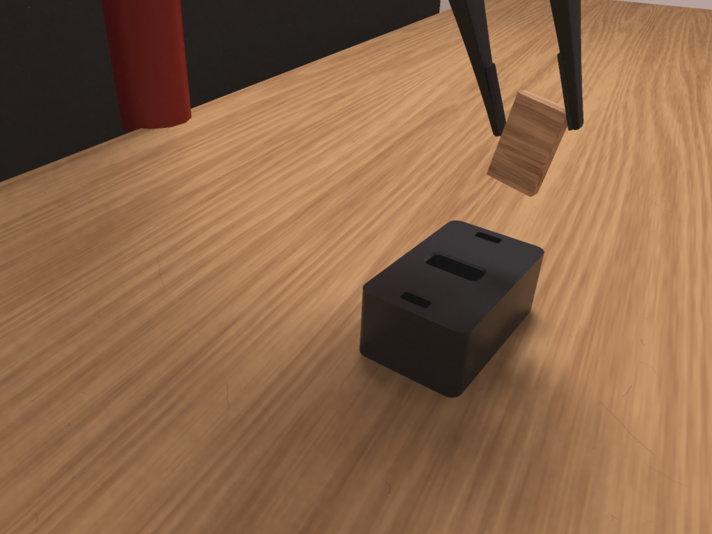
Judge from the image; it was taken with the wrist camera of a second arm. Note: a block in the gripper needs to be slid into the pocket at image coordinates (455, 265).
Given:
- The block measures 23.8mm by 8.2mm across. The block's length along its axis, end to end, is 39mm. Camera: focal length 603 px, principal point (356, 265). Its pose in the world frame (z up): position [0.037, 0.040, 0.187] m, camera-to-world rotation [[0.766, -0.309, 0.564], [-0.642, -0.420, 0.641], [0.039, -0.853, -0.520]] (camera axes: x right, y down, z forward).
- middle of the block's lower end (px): (511, 183)
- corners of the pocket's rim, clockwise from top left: (423, 261), (436, 251), (487, 270), (475, 281)
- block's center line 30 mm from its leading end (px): (537, 122)
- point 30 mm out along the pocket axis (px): (463, 210)
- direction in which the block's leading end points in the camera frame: [-0.22, 0.80, 0.55]

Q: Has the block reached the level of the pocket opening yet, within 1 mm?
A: no
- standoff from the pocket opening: 42.2 mm
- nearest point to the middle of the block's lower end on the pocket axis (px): (466, 186)
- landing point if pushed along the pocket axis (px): (497, 262)

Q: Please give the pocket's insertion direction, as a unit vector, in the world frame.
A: [0.00, 0.00, -1.00]

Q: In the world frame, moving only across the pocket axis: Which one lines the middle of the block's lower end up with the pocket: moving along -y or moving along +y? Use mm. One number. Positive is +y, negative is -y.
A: 10.2

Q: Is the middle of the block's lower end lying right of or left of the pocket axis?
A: right

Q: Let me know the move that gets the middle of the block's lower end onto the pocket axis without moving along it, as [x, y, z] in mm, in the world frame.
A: [-19.4, 10.2, 0.0]

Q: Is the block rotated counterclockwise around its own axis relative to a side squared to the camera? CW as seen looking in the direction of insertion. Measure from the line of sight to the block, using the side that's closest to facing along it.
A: no

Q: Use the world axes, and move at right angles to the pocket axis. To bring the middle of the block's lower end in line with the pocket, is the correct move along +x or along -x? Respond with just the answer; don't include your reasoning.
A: -x

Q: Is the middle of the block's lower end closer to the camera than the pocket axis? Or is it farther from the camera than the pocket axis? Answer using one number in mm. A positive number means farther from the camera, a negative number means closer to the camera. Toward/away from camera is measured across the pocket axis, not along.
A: 9.8

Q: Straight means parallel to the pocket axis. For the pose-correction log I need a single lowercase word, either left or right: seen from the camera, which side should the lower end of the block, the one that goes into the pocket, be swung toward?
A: right
